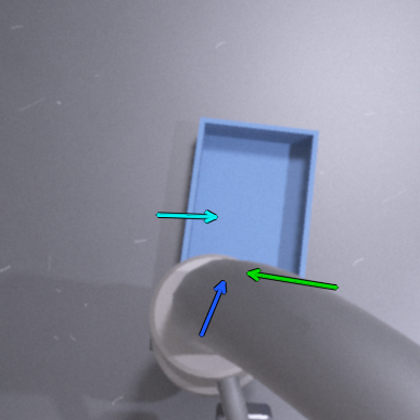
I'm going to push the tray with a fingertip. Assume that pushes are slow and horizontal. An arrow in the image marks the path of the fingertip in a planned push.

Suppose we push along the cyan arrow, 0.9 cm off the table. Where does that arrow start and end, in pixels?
From [158, 214] to [215, 217]

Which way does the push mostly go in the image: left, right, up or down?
right

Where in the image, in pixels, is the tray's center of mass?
[248, 219]

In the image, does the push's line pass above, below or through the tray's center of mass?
Through it

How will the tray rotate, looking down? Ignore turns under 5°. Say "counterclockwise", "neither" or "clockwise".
neither
